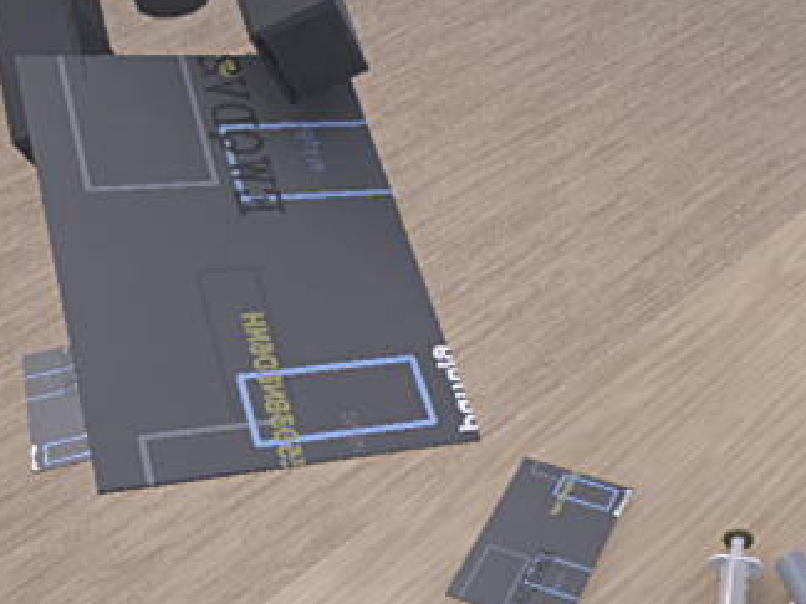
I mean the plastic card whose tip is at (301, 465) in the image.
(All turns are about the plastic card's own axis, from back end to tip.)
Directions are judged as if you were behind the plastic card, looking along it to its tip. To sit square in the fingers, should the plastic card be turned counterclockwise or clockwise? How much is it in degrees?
28° clockwise

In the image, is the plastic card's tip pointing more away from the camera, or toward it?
Toward

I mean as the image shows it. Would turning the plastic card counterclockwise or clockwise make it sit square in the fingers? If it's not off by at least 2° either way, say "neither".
Counterclockwise
